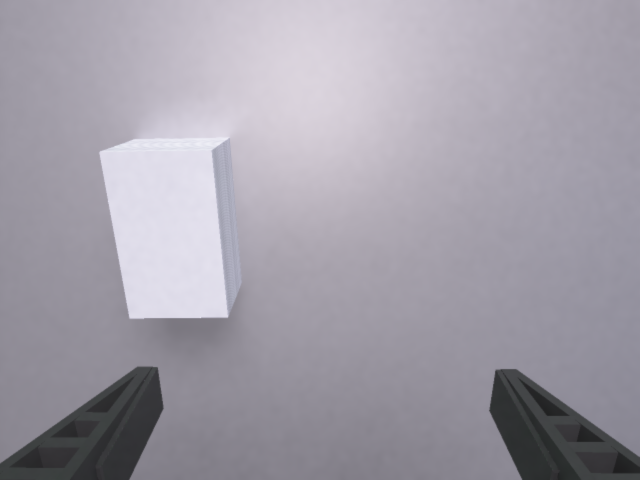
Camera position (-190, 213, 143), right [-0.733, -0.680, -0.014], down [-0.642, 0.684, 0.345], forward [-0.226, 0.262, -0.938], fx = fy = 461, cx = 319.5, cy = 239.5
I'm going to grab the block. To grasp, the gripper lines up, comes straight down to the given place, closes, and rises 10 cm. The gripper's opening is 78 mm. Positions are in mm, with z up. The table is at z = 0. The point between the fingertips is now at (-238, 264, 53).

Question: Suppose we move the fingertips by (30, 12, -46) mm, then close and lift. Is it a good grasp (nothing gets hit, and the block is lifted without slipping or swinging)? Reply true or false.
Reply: true

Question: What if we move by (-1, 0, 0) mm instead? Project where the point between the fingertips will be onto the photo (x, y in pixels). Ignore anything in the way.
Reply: (328, 391)
